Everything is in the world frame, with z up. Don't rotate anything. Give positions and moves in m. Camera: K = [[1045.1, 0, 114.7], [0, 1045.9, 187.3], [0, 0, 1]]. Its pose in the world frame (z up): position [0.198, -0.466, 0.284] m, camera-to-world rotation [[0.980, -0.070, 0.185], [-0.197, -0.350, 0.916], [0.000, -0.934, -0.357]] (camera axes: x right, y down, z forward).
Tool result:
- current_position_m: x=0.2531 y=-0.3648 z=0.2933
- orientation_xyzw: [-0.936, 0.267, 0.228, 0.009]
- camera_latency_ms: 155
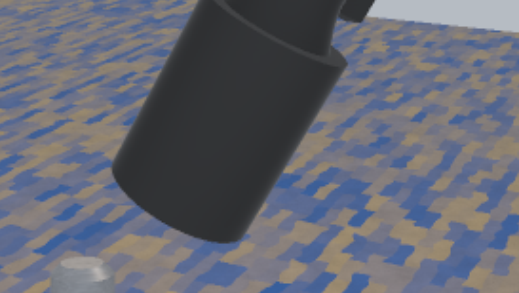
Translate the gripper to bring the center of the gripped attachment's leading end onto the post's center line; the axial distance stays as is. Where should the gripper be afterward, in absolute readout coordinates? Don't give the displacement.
x=0.2413 y=-0.3667 z=0.2936
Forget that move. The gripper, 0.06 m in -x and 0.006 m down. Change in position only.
x=-0.0600 y=0.0000 z=-0.0060
